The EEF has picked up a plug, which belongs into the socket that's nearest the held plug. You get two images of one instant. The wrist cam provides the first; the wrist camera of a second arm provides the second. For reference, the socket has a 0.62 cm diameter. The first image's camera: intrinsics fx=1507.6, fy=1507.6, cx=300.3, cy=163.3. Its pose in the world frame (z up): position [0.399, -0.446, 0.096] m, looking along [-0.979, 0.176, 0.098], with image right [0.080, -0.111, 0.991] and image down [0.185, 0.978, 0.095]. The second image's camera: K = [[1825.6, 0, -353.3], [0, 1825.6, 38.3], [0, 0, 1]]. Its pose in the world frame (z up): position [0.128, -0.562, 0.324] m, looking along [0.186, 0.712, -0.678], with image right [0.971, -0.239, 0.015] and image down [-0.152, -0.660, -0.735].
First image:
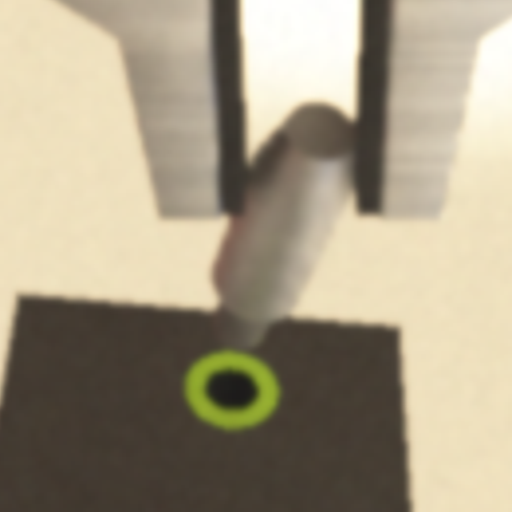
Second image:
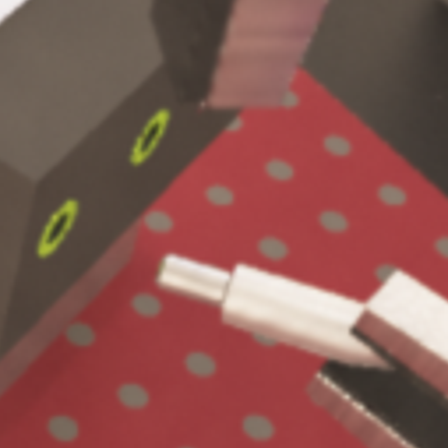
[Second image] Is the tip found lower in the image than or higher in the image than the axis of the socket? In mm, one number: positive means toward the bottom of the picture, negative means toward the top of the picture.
-2.8

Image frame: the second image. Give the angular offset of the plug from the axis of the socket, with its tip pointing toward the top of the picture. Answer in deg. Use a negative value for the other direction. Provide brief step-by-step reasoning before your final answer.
Tip at (159, 269)
20 mm back along its center line: (290, 312)
If it were straight, that would be at (276, 340)
The difference has a component of 31.0 px toward the top of the picture
At about 6.64 px/mm, that's 31.0 / 6.64 = 4.7 mm
Its back end leans asin(4.7 / 20) = 14° that way, so its tip points toward the bottom of the picture
Answer: -14

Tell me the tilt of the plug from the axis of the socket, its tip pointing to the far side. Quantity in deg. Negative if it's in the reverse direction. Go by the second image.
-5

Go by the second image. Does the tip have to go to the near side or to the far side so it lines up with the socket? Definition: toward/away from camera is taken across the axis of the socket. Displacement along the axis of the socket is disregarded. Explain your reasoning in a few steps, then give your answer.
The second image: tip at (159, 269), socket at (57, 228)
The first image: tip at (236, 328), socket at (231, 389)
Let g be the gap along the axis, d the offset away from the second image's camera, and s the offset downward in the second image
s ≈ -2.8 mm
In the second image it looks 16.4 mm out along the axis: 0.96 g + 0.27 d = 16.4
In the first image it looks 6.1 mm out along the axis: 0.61 g - 0.58 d + 0.54 s = 6.1
Solving: g = 16.0 mm, d = 3.7 mm
Answer: near side
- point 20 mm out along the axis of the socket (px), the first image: (252, 268)
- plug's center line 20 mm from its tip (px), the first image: (277, 232)
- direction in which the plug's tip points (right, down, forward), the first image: [-0.22, 0.52, 0.83]
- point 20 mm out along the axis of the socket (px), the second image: (168, 296)
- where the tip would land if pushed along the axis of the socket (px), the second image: (72, 216)
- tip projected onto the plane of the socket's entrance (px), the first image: (220, 423)

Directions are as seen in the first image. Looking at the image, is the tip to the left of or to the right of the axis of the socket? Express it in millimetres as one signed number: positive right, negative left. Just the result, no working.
-0.5

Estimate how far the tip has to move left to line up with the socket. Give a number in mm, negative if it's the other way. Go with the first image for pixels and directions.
-0.5
